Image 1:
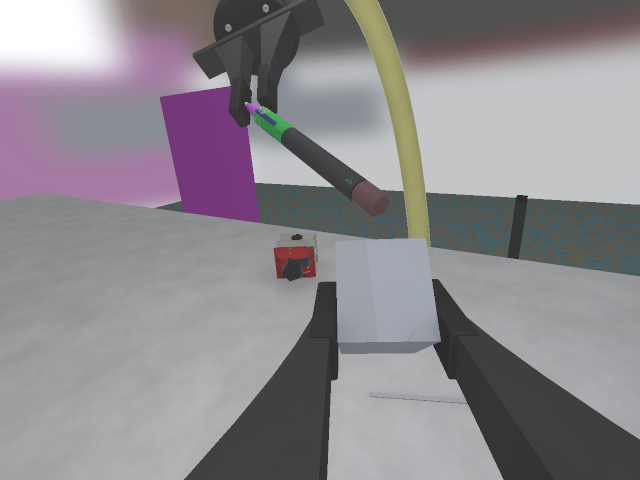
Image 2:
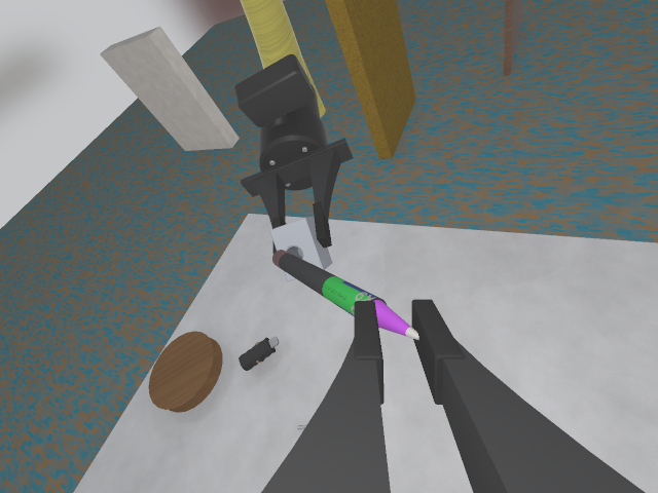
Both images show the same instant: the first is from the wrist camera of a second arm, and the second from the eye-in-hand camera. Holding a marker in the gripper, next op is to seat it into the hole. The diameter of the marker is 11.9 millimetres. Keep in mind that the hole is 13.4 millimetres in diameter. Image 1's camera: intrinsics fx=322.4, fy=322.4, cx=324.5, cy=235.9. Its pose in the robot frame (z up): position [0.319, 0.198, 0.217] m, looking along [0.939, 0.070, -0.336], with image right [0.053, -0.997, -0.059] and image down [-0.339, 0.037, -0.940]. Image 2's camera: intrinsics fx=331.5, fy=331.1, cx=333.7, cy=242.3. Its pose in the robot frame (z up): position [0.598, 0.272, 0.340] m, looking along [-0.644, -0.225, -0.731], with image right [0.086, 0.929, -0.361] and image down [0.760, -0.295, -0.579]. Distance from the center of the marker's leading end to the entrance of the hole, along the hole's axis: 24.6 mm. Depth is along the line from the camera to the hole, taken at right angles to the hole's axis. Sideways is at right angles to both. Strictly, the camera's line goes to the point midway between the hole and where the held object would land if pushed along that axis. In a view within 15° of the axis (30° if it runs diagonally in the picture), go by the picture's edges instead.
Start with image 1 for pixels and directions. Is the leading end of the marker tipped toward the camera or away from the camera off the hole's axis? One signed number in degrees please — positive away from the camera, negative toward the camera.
-13

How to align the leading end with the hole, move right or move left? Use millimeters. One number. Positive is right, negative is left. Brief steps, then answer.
Leading end at [380, 206], hole at [382, 262]
Gap along the axis ≈ 24.6 mm
Pushed straight in, it lands at [385, 260]
Its miss has a component of 2.5 px right
Scale that way ≈ 2.51 px/mm
Offset = 2.5 / 2.51 = 1.0 mm
Final answer: -1.0

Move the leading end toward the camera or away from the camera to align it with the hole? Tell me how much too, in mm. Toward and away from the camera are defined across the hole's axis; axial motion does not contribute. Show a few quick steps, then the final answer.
Image 1: leading end at [380, 206], hole at [382, 262]
Image 2: leading end at [280, 257], hole at [293, 255]
Let g be the gap along the axis, d the offset away from image 1's camera, and s the offset to the right in image 1
s ≈ 1.0 mm
In image 1 it looks 23.9 mm out along the axis: 0.94 g - 0.33 d = 23.9
In image 2 it looks -2.5 mm across the axis (down is positive): 0.97 d - 0.24 s = -2.5
Solving: g = 24.6 mm, d = -2.3 mm
Final answer: away, 2.3 mm

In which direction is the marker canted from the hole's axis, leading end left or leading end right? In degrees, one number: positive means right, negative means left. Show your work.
Leading end at [380, 206]
50 mm back along its center line: [316, 157]
If it were straight, that would be at [372, 119]
The difference has a component of 60.5 px left
At about 1.96 px/mm, that's 60.5 / 1.96 = 30.9 mm
Its back end leans asin(30.9 / 50) = 38° that way, so its leading end points right
Final answer: 38
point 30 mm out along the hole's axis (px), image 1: [377, 198]
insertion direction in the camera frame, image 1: [0.01, 0.91, -0.41]
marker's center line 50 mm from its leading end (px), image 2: [310, 275]
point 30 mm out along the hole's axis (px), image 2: [279, 262]
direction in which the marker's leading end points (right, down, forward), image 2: [-0.48, -0.15, 0.87]
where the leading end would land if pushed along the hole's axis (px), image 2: [291, 252]

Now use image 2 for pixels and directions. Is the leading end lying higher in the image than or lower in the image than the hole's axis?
higher

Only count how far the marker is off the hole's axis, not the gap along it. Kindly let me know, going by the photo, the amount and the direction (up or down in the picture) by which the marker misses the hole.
Up, 2.5 mm

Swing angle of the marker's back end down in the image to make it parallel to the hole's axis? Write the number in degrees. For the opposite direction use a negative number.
-19

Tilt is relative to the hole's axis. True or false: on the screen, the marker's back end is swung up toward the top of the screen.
False
